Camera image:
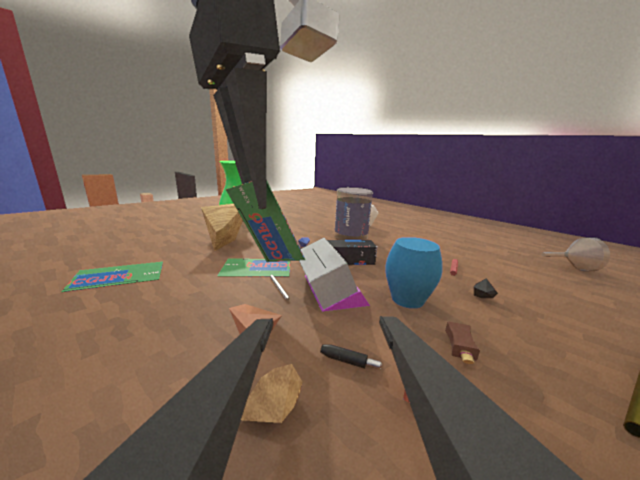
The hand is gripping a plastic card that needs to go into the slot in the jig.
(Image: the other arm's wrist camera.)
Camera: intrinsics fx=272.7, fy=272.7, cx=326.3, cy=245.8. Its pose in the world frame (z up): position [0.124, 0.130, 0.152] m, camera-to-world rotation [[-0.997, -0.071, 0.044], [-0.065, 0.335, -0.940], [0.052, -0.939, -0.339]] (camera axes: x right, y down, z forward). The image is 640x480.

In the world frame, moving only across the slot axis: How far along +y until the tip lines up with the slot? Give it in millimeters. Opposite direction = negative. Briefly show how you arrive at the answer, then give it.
Move right ≈ 32.9 mm, along [-0.85, -0.30, 0.43]
Move to the far side ≈ 2.0 mm, along [0.34, -0.94, 0.01]
y: 32.9 × -0.3 + 2.0 × -0.94 = -11.8 mm
=> -11.8
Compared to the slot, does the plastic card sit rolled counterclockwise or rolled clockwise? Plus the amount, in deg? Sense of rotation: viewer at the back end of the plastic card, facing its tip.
44° counterclockwise
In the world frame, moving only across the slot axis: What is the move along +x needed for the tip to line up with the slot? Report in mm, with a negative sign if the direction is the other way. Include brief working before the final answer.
Move right ≈ 32.9 mm, along [-0.85, -0.30, 0.43]
Move to the far side ≈ 2.0 mm, along [0.34, -0.94, 0.01]
x: 32.9 × -0.85 + 2.0 × 0.34 = -27.3 mm
=> -27.3
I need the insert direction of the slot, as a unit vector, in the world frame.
[-0.40, -0.15, -0.90]
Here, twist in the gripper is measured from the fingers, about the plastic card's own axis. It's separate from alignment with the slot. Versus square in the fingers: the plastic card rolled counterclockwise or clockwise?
counterclockwise
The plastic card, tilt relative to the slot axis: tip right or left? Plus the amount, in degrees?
0°
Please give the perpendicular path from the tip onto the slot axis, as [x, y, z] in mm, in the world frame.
[-27.4, -11.7, 14.0]
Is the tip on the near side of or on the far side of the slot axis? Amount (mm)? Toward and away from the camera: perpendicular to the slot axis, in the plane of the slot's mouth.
Unclear from this view: somewhere between 6.0 mm to the near side and 5.0 mm to the far side. A closer look or another angle would help.
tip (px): (285, 261)
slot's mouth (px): (318, 257)
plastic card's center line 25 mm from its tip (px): (274, 240)
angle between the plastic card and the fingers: 19°
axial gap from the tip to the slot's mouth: 14.1 mm
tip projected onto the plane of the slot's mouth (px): (291, 272)
